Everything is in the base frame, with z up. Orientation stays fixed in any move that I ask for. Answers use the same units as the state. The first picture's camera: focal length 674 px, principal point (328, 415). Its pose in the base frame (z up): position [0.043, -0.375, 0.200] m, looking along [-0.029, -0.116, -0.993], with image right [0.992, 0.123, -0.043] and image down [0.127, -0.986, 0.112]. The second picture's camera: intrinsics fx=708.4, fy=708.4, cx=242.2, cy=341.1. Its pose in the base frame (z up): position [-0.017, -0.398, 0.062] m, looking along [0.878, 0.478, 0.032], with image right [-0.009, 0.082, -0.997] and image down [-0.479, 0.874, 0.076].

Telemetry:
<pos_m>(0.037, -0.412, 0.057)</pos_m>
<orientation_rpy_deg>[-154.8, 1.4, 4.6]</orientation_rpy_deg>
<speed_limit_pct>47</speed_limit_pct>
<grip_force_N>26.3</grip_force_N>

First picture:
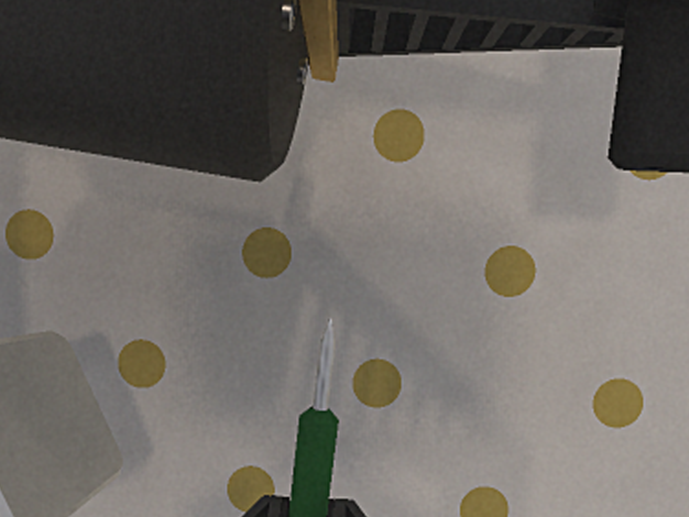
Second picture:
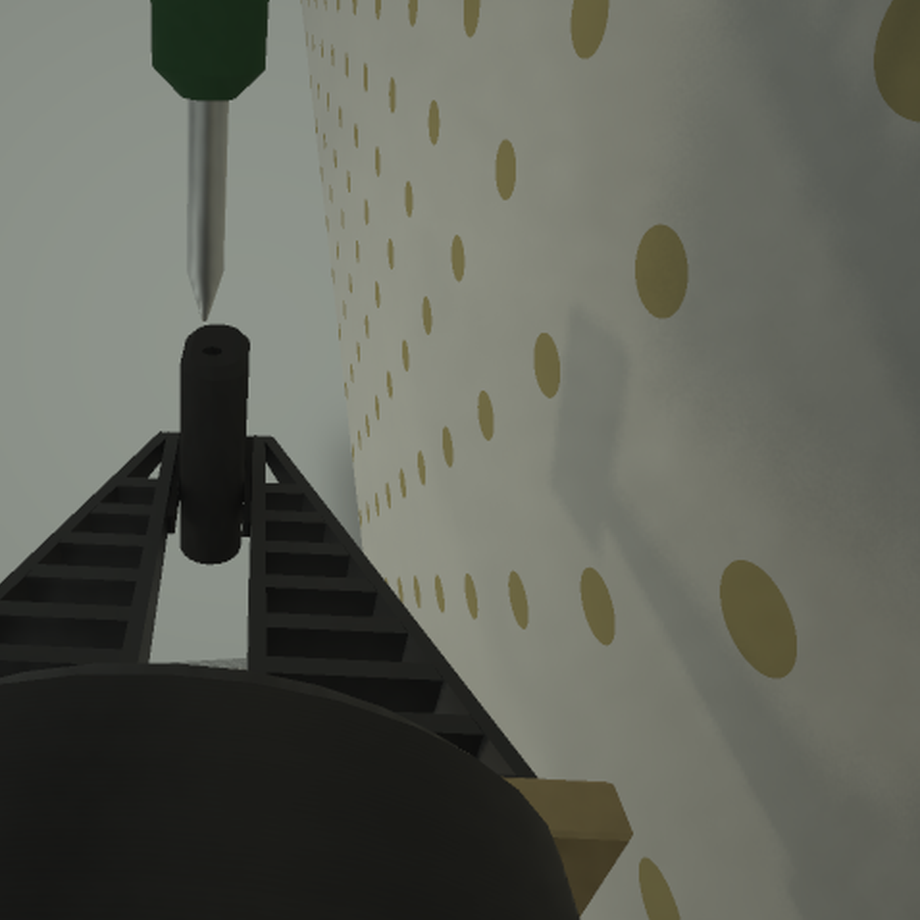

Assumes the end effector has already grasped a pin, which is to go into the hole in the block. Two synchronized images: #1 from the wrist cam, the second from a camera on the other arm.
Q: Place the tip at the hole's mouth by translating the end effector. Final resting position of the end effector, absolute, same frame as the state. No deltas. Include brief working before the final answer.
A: Now at (0.037, -0.412, 0.057)
Move by (0.055, 0.034, 0.004)
x: 0.037 + 0.055 = 0.092
y: -0.412 + 0.034 = -0.378
z: 0.057 + 0.004 = 0.061
Final answer: (0.092, -0.378, 0.061)
